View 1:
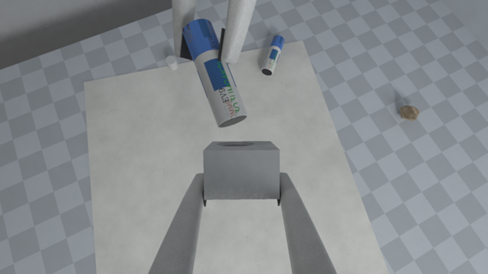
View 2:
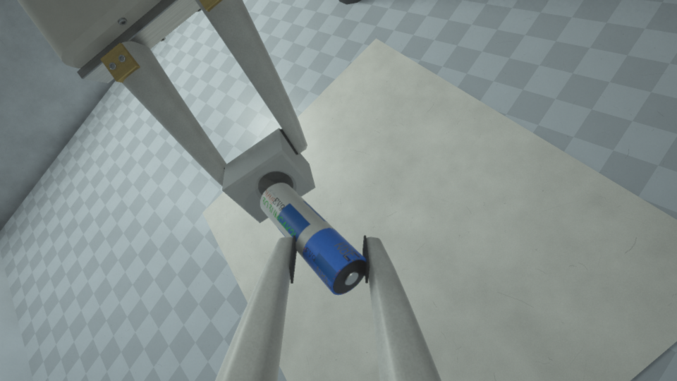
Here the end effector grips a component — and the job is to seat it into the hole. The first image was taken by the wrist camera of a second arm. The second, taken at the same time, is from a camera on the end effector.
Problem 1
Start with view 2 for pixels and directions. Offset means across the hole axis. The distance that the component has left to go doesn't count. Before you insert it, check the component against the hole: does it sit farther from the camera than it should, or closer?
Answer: Closer
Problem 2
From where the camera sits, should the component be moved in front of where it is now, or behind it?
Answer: behind
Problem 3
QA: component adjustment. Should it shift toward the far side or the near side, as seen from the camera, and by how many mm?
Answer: Far side, 2.9 mm
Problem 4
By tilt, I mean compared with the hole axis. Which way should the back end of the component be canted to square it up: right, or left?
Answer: It should be canted left.
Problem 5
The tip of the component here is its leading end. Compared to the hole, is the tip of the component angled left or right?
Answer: Left.
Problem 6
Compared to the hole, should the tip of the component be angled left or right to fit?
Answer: Right.
